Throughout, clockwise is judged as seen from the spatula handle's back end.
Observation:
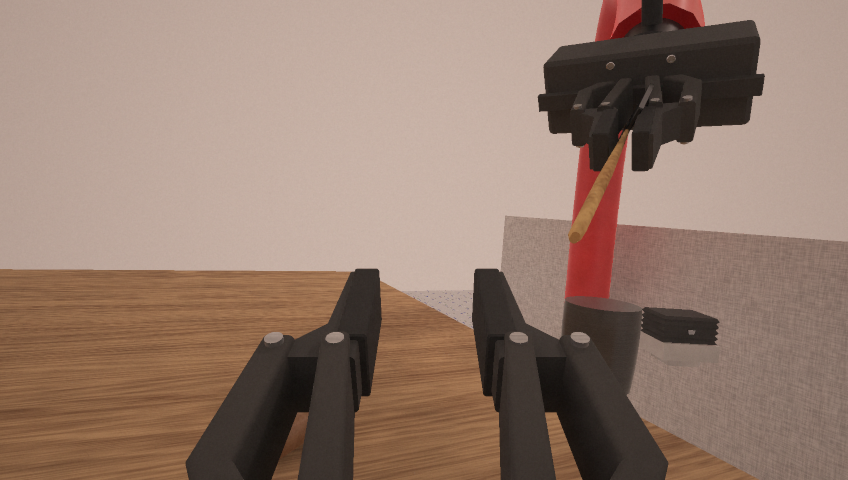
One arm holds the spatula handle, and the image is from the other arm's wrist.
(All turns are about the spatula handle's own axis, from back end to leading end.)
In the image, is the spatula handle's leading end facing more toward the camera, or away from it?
Toward

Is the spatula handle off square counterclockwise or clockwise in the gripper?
Counterclockwise
